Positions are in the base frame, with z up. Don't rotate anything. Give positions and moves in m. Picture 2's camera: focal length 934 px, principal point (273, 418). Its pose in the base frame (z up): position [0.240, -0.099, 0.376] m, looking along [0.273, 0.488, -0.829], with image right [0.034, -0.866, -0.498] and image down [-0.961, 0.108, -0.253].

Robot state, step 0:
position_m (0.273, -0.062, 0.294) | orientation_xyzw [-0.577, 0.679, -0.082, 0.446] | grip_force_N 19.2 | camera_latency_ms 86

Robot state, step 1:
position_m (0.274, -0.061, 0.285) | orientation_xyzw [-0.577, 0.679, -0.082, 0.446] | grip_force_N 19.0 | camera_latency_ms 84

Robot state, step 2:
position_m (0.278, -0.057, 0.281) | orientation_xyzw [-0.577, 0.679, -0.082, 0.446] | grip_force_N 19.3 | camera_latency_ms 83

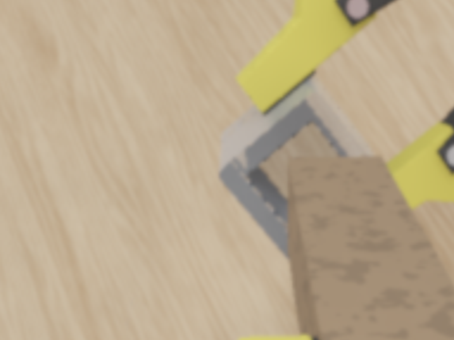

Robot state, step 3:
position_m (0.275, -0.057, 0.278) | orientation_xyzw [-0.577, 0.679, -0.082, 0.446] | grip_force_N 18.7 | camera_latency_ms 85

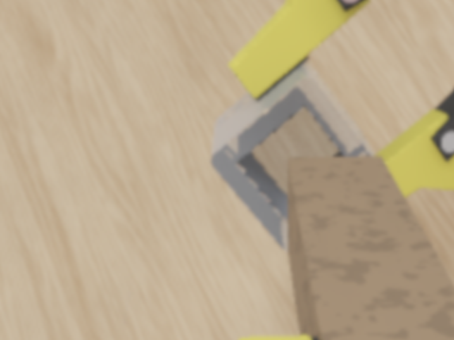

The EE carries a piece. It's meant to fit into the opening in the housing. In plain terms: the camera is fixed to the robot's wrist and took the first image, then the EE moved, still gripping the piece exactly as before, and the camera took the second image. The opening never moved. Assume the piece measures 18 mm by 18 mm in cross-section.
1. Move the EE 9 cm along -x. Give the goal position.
(0.185, -0.057, 0.278)
